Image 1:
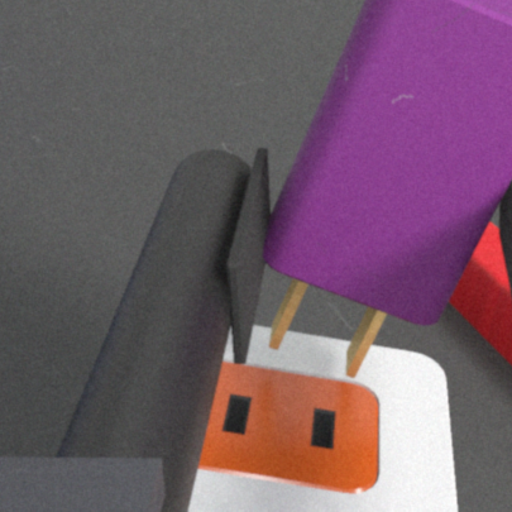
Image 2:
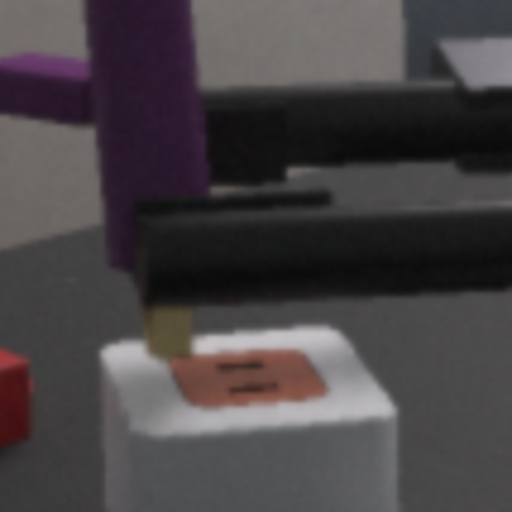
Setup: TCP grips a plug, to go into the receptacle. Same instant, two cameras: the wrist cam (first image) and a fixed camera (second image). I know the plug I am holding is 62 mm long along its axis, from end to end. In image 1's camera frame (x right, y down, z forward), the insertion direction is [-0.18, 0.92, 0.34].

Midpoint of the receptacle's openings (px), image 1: (280, 420)
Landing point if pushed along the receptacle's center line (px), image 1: (308, 371)
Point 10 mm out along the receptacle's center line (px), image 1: (291, 364)
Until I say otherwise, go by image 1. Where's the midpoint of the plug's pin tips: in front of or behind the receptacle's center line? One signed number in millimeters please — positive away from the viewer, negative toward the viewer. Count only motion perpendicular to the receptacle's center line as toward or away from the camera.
12.4
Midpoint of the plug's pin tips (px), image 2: (170, 356)
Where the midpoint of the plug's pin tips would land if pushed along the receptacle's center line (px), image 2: (171, 377)
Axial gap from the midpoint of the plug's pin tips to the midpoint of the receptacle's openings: 3.6 mm
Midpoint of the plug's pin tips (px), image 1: (312, 352)
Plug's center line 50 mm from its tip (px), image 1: (445, 73)
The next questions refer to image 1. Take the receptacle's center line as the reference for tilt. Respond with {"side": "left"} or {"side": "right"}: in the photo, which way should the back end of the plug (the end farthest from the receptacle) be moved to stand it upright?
{"side": "left"}
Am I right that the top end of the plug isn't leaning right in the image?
No
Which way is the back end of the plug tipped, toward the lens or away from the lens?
Away from the lens
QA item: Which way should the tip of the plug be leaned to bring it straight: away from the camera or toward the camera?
The tip should be leaned 2° away from the camera.
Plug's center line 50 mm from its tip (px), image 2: (141, 56)
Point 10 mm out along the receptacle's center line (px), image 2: (245, 318)
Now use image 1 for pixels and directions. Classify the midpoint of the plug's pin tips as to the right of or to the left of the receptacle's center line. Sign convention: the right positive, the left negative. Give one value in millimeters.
2.7
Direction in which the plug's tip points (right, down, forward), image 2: [0.10, 0.99, -0.06]
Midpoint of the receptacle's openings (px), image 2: (247, 377)
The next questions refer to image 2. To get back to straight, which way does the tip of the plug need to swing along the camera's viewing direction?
Away from the camera
